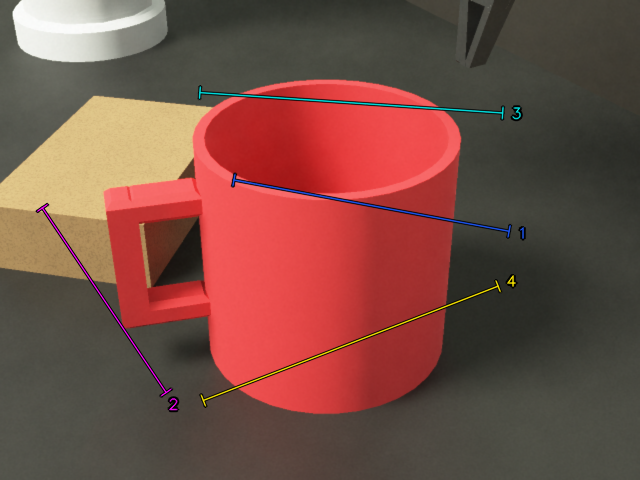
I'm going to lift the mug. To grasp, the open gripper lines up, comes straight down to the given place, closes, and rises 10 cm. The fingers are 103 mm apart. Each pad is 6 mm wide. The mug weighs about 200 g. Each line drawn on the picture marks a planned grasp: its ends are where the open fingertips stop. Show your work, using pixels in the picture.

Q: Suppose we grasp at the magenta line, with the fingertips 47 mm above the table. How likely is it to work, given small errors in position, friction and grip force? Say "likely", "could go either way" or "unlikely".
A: Open fingertips: [42, 207] and [166, 392]
Way in: clear.
Between the pads: nothing. They close 7 mm to the side of it.
Answer: unlikely
